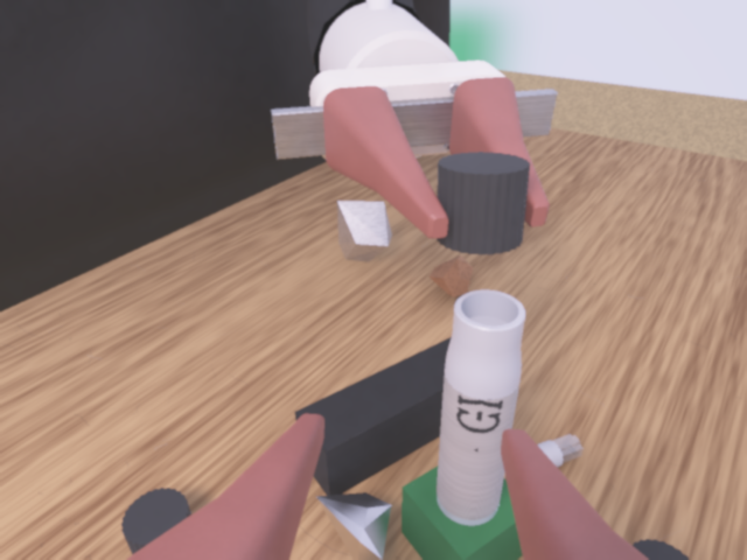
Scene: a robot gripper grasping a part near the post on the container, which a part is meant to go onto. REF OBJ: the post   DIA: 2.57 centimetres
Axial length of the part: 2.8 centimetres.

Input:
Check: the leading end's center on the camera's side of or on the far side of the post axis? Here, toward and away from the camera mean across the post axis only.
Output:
far side
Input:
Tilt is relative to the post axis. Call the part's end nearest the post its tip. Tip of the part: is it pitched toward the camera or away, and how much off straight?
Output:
Toward, 6°
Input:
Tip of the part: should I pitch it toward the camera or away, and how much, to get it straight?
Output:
Away, 6°
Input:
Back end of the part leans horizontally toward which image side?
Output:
Left
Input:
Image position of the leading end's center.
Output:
x=478, y=238
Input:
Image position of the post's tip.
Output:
x=489, y=308
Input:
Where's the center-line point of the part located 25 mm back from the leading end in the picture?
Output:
x=483, y=170
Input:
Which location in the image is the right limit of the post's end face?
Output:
x=524, y=312
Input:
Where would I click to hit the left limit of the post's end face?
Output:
x=456, y=304
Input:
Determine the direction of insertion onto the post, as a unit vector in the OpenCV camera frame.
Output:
[0.02, 0.84, 0.54]
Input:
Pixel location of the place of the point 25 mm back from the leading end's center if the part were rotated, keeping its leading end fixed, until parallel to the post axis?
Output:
x=485, y=173
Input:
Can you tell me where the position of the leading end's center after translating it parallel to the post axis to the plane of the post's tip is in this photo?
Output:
x=473, y=290
